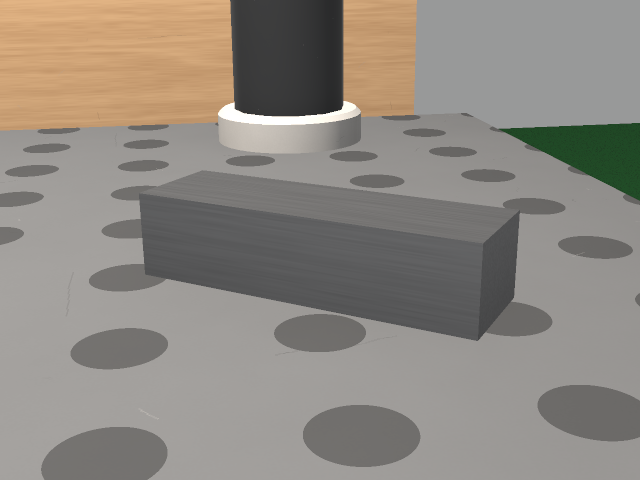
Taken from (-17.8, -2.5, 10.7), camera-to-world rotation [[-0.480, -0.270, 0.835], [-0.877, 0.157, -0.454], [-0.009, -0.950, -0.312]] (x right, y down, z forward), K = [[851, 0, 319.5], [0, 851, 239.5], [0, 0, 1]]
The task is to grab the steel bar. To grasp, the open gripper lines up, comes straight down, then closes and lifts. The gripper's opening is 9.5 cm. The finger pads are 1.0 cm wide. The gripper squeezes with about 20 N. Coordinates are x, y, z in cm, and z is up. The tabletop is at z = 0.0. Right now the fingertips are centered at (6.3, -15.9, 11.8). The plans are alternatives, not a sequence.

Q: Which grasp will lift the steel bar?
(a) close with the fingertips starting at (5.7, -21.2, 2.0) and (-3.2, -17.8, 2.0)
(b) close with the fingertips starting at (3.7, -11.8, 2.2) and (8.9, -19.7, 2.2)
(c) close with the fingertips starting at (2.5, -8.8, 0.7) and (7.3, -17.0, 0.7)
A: (b)

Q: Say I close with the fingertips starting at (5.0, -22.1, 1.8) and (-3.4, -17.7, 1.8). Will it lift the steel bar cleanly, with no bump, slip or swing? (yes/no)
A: no

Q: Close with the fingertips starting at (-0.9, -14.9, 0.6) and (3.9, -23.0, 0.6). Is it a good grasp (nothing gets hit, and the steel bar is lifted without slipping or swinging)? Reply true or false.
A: false
